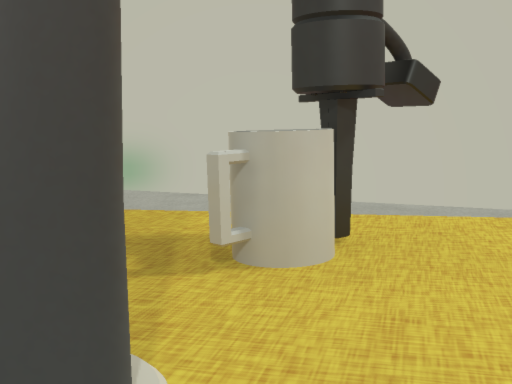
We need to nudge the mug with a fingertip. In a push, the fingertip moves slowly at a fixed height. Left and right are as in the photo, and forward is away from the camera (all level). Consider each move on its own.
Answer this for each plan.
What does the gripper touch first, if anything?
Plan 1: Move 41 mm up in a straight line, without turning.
Nothing
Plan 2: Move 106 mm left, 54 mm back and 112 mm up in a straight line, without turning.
The mug
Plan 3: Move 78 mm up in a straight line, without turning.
Nothing
